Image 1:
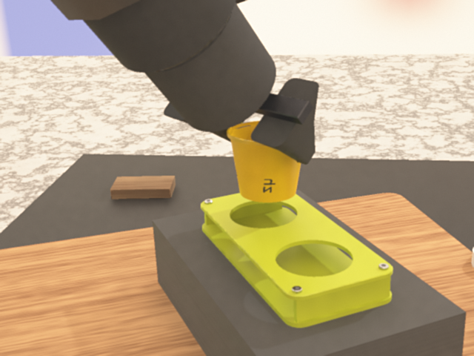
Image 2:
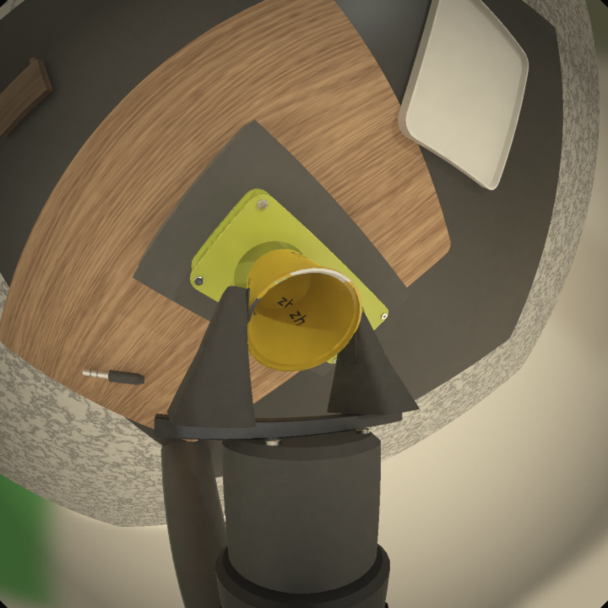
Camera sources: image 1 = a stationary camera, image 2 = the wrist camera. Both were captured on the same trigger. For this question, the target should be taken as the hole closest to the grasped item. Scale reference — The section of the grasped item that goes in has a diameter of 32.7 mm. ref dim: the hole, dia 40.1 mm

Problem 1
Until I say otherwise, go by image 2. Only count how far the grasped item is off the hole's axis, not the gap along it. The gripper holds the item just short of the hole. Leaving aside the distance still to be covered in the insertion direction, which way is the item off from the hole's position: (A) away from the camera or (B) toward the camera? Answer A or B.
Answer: B
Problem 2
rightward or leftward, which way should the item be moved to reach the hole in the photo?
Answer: leftward
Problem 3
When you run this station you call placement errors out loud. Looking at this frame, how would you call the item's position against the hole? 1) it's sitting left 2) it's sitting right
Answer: 2
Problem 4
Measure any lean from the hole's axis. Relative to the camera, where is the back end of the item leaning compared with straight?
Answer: Toward the camera
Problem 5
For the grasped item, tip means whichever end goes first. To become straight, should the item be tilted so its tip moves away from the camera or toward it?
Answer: It should be tilted so its tip moves toward the camera.
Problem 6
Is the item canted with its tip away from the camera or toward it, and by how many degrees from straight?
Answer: Tip away from the camera, 2°
